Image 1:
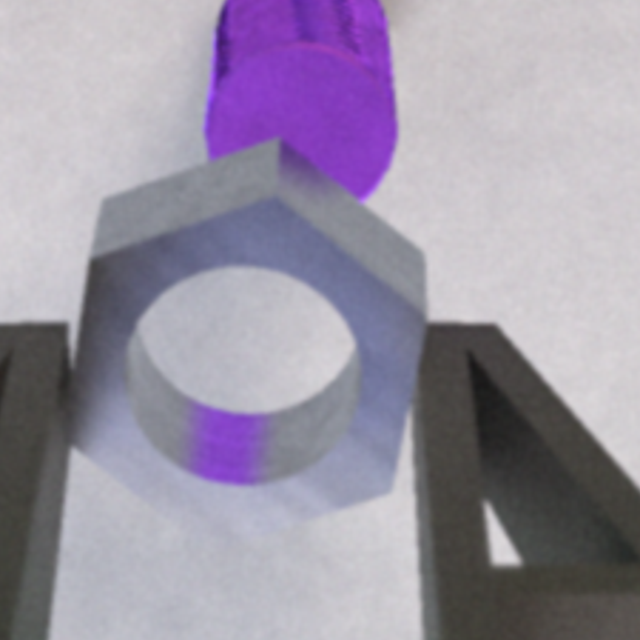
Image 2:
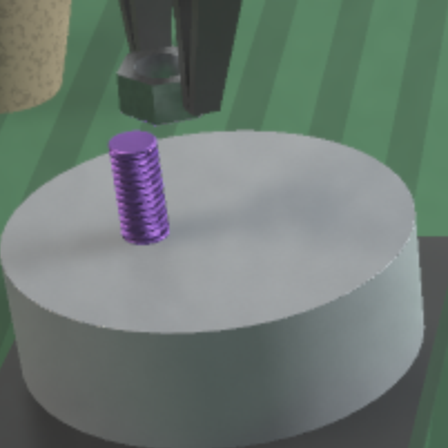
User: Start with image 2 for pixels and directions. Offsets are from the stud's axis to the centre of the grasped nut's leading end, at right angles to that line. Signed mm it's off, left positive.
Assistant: -6 mm

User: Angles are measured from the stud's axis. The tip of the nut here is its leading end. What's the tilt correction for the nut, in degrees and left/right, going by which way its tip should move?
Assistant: 3° right

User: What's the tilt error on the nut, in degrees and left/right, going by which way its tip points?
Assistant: 3° left

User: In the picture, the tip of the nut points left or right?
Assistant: left
